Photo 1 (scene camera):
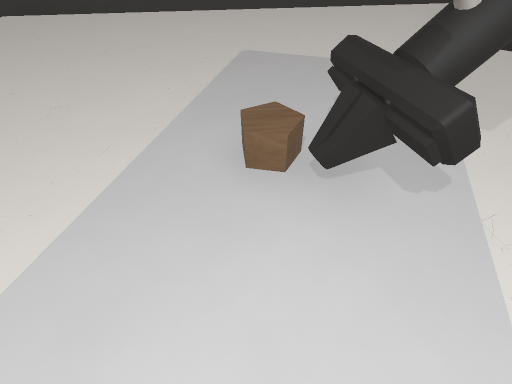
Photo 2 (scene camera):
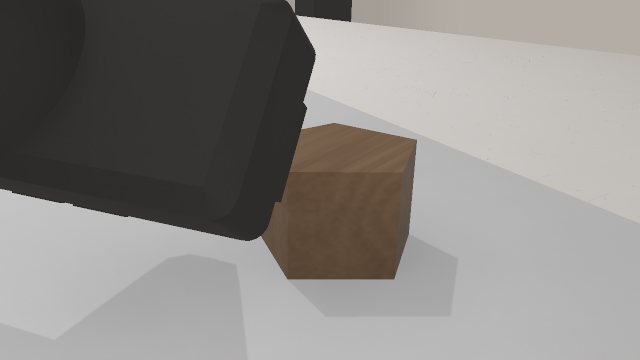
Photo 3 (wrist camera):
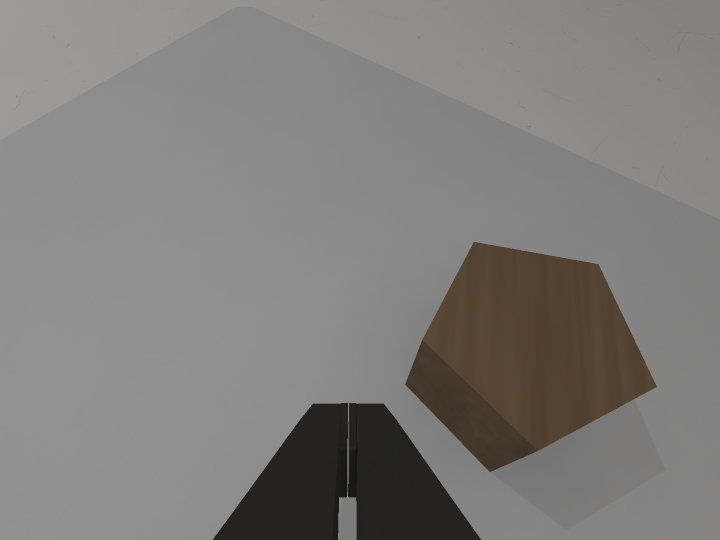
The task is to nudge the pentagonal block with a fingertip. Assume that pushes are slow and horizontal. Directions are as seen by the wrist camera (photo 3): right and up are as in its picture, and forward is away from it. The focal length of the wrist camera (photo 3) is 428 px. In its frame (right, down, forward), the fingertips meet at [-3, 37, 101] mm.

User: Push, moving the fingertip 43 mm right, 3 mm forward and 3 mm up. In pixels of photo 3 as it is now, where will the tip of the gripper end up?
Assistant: [526, 407]

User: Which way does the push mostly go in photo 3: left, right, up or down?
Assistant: right

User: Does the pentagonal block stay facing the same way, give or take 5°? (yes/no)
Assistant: no

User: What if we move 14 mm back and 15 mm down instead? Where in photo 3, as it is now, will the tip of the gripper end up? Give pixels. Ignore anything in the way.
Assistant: [346, 525]
